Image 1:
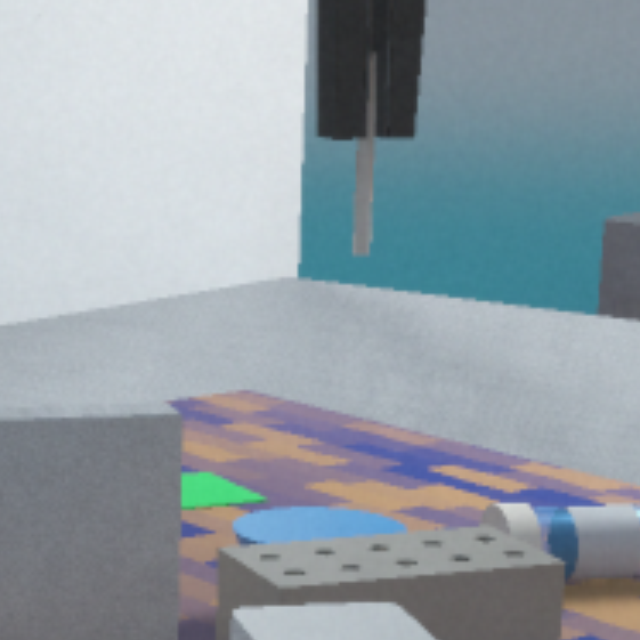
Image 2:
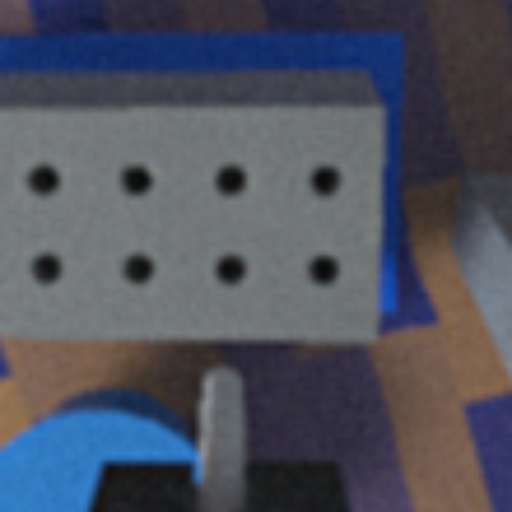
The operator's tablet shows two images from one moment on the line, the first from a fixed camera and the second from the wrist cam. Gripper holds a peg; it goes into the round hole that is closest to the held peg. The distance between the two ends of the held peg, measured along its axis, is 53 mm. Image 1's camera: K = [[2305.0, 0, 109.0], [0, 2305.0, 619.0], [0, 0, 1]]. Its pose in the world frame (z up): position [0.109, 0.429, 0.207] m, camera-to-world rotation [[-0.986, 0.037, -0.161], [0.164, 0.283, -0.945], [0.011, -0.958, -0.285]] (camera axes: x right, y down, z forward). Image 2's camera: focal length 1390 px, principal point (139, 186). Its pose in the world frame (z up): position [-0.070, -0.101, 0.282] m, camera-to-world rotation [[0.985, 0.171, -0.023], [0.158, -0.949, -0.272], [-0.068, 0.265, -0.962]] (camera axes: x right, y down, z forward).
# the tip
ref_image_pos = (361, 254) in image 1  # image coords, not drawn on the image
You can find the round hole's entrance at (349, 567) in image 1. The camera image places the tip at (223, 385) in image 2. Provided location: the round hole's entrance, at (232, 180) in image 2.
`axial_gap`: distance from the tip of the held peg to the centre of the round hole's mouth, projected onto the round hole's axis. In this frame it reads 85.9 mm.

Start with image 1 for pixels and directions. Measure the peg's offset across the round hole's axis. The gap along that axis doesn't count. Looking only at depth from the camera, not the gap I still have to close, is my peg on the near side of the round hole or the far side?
It's on the far side.
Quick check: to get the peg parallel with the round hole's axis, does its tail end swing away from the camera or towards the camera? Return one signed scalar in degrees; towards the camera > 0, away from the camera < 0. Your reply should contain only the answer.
0
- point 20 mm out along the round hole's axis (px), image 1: (352, 496)
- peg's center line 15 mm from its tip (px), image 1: (363, 197)
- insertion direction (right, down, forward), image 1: [-0.01, 0.96, 0.29]
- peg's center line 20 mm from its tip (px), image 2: (221, 460)
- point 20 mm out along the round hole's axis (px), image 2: (231, 211)
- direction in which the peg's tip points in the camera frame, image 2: [0.07, -0.26, 0.96]
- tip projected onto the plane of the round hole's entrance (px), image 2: (228, 193)
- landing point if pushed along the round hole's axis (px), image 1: (348, 564)
